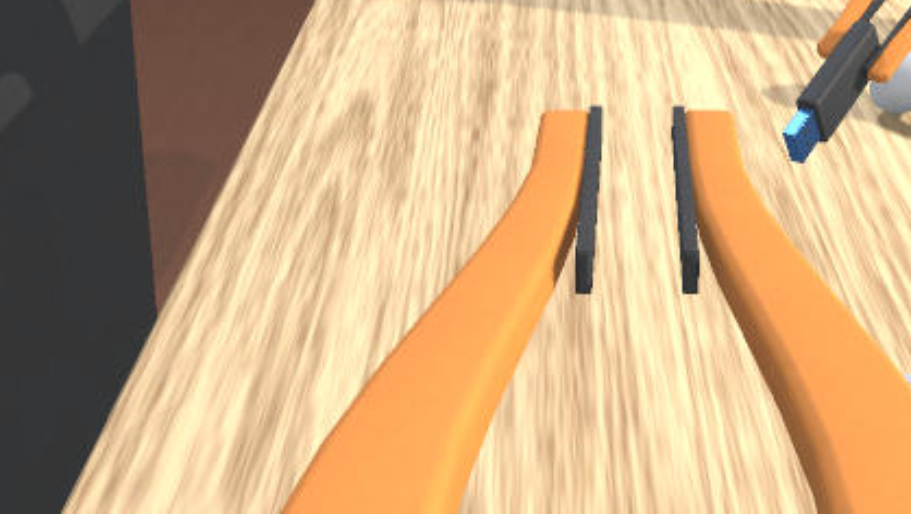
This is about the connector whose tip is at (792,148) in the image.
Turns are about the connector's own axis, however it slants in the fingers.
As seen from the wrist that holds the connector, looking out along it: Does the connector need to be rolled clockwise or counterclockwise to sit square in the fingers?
counterclockwise

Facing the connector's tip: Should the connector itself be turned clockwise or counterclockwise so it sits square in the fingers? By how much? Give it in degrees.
clockwise, 18 degrees

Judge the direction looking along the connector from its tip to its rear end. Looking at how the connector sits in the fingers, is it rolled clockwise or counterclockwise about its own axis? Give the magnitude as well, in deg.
counterclockwise, 18 degrees
